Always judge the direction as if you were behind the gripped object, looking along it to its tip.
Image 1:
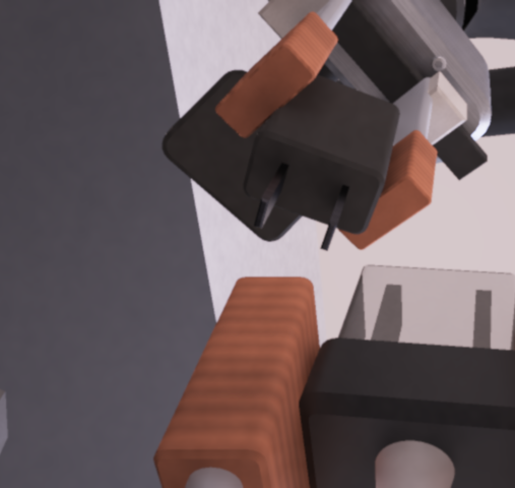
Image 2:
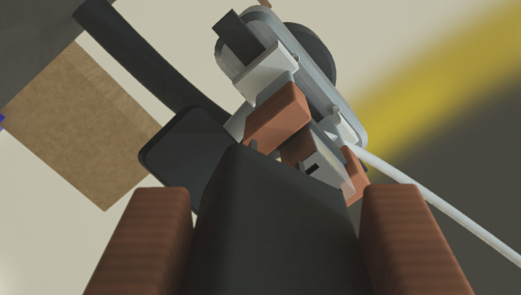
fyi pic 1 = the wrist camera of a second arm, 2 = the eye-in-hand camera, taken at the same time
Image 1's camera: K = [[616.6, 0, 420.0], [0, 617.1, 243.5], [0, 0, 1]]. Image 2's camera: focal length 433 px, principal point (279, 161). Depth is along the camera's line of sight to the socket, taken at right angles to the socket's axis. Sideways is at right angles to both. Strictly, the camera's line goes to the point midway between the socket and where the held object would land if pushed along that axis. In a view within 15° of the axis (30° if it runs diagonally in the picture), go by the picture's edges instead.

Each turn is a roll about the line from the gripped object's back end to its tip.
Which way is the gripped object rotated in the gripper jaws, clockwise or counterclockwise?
clockwise
